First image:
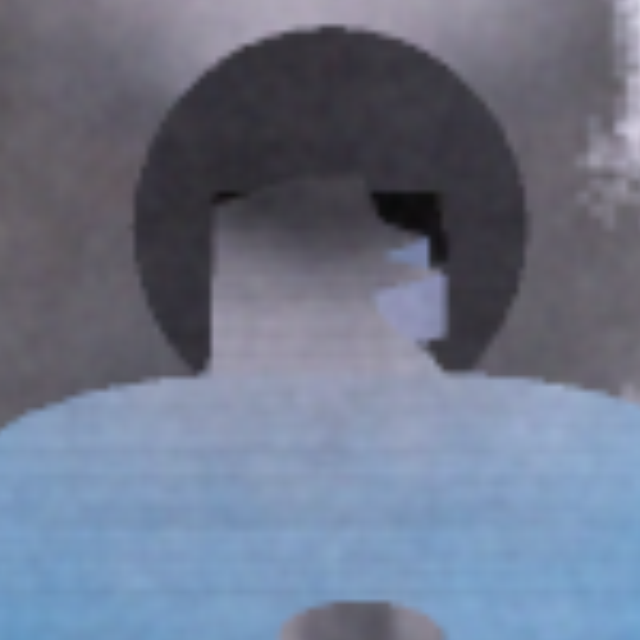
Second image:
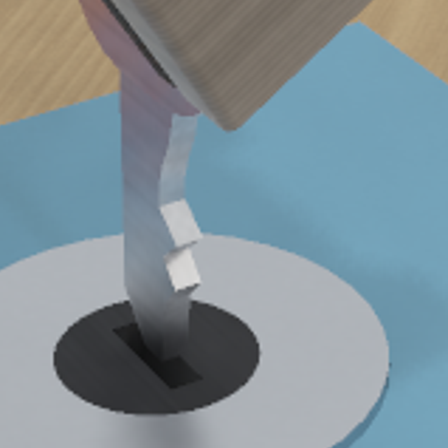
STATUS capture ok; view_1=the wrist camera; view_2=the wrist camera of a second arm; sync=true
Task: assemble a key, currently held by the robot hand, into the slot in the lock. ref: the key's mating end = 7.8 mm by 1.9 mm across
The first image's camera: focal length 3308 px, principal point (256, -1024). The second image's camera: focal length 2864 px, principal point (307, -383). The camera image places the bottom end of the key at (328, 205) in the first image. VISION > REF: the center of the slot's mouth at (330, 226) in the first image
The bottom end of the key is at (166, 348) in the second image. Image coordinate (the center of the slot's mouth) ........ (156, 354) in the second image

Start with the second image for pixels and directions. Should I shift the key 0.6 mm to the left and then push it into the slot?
Yes. It's already straight, so go ahead.
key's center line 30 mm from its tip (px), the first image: (353, 578)
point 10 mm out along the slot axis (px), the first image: (337, 329)
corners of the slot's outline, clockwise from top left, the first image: (212, 191), (448, 191), (448, 261), (212, 261)
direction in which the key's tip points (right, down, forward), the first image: [0.00, 0.05, 1.00]
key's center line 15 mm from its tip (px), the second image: (162, 148)
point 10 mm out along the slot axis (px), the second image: (154, 222)
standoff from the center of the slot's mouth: 0.1 mm
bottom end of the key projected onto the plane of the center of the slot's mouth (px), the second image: (166, 350)
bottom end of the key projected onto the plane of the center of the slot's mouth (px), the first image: (328, 204)
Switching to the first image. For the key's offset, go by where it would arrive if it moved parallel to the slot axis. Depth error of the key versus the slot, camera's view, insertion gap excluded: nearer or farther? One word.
nearer
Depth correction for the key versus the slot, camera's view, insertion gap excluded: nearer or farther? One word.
farther
